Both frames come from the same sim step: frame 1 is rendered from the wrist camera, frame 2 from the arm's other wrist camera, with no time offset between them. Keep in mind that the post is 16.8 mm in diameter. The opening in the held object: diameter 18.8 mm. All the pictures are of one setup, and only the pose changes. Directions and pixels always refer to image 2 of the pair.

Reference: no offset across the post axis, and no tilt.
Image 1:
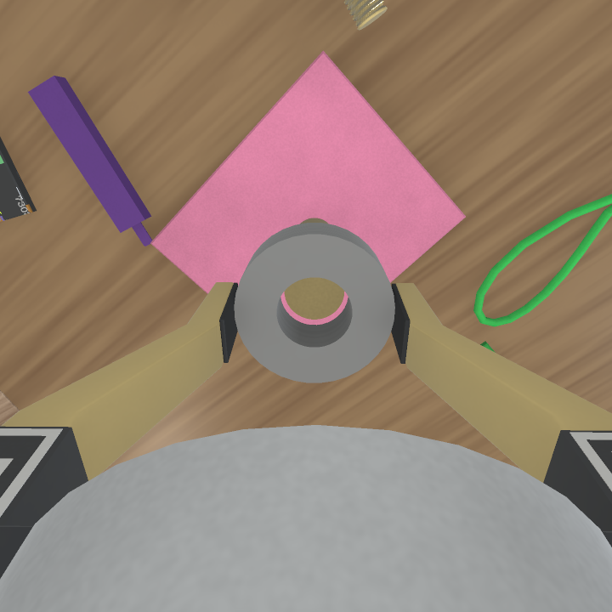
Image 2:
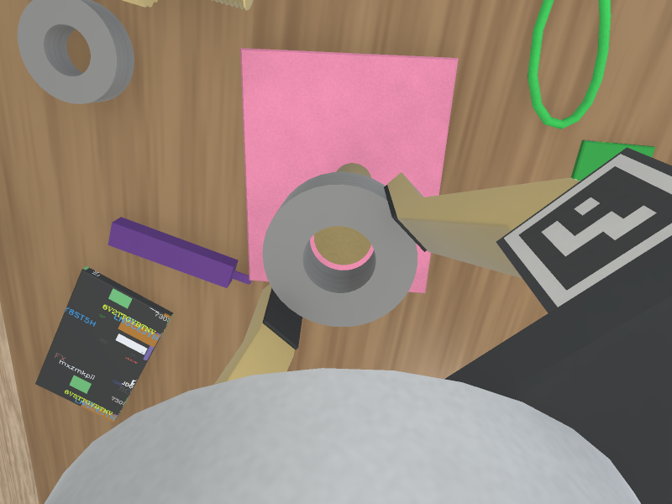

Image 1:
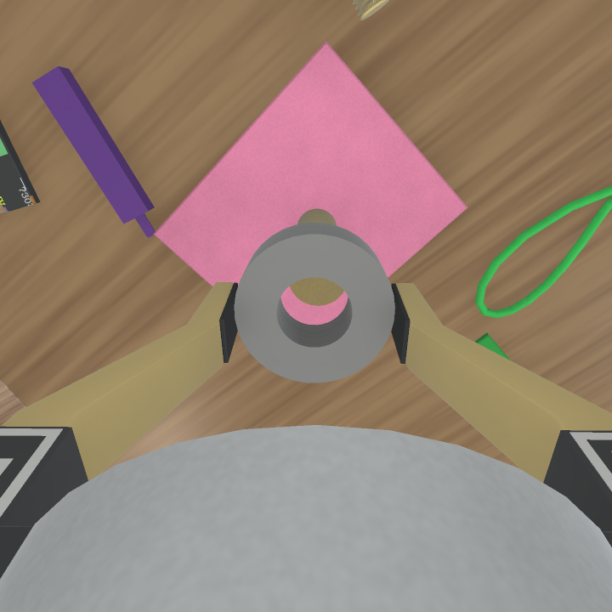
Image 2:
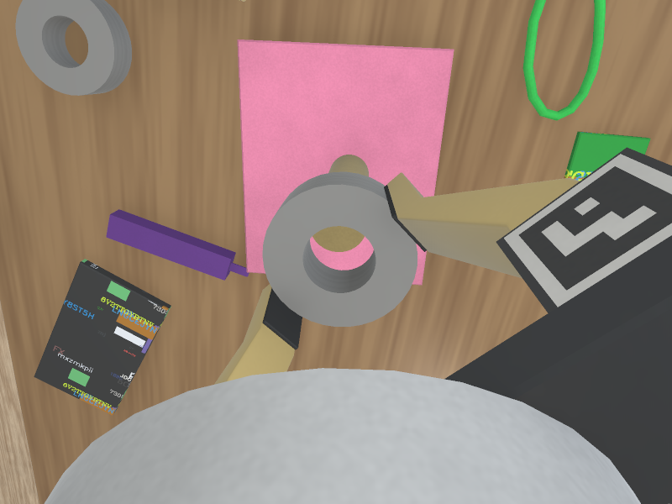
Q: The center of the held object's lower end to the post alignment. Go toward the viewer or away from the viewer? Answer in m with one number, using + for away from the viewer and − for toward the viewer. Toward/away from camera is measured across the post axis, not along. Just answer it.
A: -0.0028
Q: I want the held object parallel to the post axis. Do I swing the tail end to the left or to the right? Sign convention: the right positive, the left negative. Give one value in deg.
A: 0.0
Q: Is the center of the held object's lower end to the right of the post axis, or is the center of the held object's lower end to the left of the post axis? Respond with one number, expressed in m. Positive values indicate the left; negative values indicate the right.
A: -0.0021
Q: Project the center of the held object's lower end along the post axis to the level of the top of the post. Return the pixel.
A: [343, 235]
